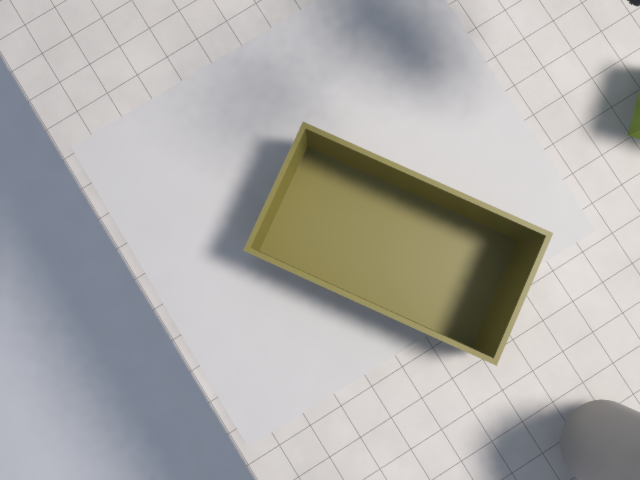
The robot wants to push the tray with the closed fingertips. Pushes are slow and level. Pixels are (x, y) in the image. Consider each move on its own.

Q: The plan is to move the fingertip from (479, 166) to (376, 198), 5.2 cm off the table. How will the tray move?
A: It slides, and turns counterclockwise by about 20° (seen from above).

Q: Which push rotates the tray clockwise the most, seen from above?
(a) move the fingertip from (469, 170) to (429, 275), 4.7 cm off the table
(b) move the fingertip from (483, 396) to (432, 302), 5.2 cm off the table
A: (a)

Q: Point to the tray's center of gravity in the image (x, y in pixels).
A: (391, 244)
